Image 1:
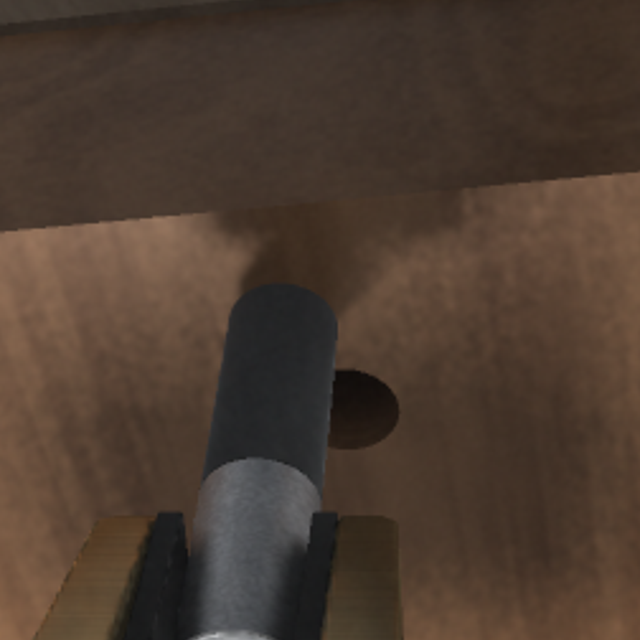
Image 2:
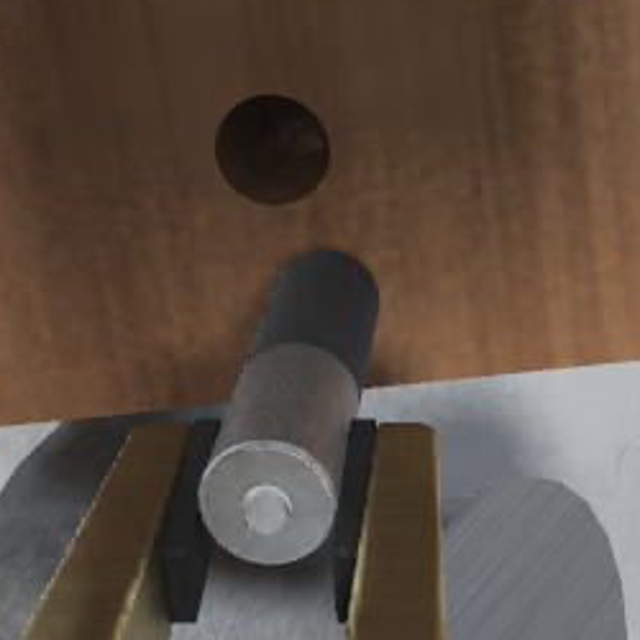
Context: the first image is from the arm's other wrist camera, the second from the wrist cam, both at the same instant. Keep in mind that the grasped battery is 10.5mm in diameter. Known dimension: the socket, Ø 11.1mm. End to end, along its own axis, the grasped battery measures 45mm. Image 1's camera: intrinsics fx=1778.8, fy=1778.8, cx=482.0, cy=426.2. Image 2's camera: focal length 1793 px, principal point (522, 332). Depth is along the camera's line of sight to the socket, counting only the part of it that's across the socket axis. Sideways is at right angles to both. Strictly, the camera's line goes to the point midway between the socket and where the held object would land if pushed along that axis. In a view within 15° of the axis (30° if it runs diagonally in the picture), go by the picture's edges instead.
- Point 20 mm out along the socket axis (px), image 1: (333, 550)
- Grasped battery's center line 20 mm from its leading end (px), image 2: (303, 379)

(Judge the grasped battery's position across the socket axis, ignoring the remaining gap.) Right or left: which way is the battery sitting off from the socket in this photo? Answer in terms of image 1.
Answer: left

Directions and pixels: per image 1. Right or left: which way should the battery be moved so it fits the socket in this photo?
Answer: right
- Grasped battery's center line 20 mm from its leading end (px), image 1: (265, 466)
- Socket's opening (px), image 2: (272, 150)
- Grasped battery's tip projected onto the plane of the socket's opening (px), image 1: (286, 302)
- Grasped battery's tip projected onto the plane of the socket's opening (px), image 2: (330, 287)
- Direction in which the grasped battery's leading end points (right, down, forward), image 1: [0.00, -0.67, 0.74]
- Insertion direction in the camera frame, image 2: [0.00, -0.37, 0.93]

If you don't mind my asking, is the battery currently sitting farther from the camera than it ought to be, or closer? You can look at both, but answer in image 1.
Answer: closer

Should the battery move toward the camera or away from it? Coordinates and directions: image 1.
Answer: away
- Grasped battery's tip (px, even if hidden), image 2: (326, 298)
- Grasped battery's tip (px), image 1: (283, 324)
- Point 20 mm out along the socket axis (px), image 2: (242, 214)
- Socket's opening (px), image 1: (345, 410)

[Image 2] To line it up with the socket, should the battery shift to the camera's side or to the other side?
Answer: the camera's side

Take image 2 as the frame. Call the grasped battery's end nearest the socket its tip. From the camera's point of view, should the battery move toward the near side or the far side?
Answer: Toward the near side.
